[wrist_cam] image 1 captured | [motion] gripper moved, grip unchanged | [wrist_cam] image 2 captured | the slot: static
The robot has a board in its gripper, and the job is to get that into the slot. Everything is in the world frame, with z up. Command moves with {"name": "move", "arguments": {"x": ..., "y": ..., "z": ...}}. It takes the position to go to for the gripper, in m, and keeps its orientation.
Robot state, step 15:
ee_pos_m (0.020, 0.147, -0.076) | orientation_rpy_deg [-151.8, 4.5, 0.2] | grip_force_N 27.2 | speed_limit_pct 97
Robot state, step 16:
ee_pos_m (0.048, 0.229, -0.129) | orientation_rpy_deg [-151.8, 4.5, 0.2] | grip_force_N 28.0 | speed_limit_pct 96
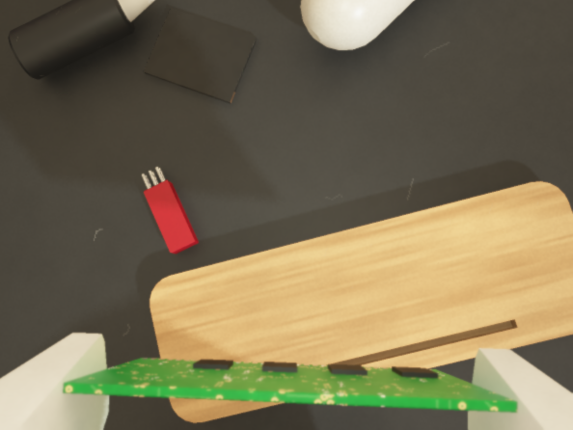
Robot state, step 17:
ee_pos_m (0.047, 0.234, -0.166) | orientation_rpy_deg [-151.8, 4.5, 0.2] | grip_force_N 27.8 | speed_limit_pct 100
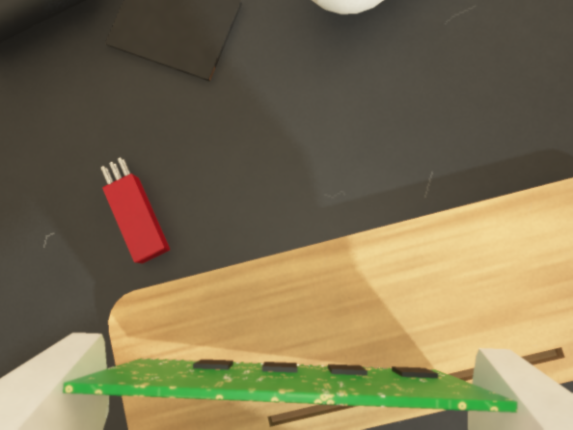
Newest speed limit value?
100%

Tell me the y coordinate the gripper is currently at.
0.234
